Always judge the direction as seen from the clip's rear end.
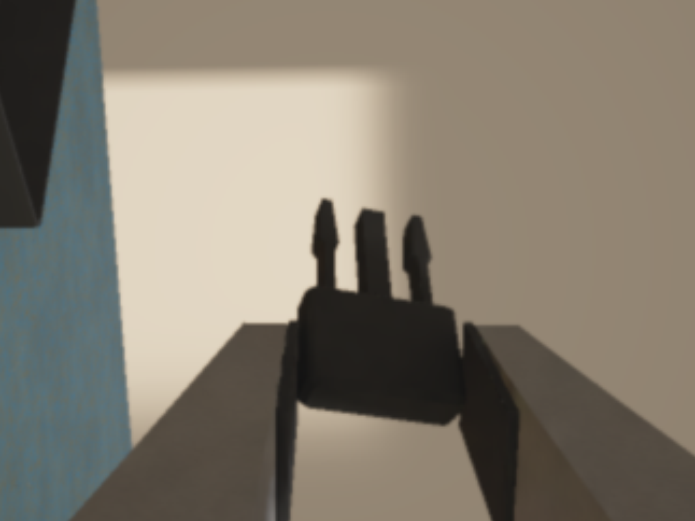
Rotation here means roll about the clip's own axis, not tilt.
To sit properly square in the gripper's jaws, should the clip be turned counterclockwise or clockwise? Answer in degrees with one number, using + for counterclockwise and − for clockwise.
15.9
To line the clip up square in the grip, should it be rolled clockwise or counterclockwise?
counterclockwise
